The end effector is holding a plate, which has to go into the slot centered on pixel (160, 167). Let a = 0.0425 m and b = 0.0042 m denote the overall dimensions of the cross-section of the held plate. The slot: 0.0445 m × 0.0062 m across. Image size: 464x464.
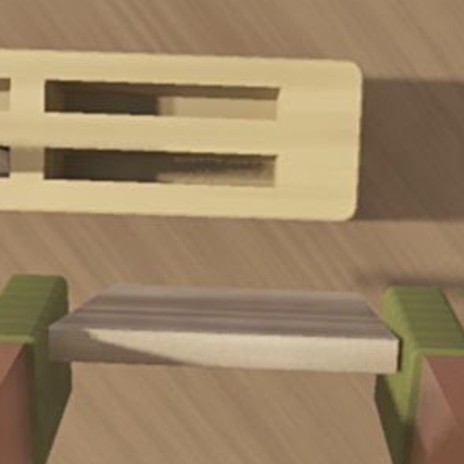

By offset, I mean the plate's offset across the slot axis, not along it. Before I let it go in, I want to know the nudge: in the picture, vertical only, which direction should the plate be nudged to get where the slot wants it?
Up

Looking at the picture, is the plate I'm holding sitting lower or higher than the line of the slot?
lower

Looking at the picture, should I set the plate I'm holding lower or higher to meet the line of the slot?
higher

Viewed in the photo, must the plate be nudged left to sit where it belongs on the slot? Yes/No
Yes

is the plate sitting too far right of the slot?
yes

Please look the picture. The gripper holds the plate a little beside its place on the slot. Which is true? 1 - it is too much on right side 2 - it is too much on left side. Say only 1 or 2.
1

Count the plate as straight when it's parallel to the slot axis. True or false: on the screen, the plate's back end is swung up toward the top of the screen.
False
